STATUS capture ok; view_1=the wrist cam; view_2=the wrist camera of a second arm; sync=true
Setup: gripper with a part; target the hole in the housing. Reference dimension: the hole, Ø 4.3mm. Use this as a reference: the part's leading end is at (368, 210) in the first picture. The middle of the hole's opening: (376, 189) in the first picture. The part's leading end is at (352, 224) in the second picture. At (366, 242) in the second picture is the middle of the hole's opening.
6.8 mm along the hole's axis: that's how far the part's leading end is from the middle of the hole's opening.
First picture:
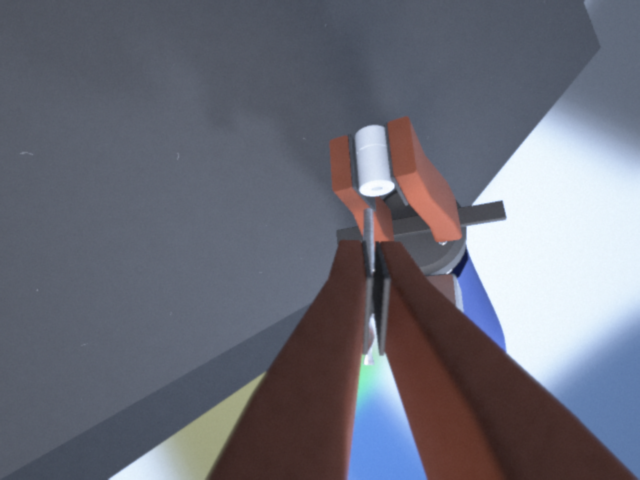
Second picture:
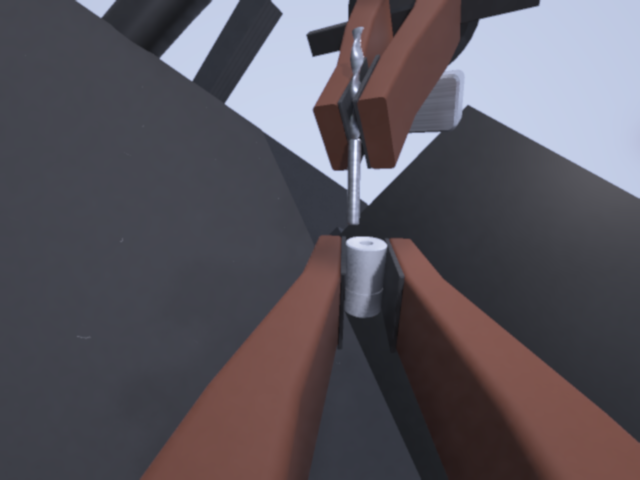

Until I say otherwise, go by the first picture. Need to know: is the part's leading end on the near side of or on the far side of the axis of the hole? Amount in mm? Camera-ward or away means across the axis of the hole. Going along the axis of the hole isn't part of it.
far side, 3.6 mm

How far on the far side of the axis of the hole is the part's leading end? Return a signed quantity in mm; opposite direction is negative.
3.6

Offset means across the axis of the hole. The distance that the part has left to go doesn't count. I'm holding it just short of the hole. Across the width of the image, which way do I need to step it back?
To the right.

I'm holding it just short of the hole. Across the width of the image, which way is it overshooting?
To the left.

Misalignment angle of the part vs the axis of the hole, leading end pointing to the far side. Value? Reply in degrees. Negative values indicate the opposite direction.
11.6

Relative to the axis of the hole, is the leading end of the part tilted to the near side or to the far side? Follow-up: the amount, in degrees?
far side, 11.6°

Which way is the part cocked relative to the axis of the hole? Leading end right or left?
right
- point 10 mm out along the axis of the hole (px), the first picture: (379, 213)
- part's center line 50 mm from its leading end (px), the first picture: (368, 344)
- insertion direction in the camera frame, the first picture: [-0.05, -0.96, 0.27]
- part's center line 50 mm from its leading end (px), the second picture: (356, 52)
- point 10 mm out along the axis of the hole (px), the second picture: (368, 212)
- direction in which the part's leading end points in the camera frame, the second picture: [-0.01, 0.99, 0.11]
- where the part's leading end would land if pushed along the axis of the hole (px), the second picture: (351, 244)
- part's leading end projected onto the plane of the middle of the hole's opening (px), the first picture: (366, 194)
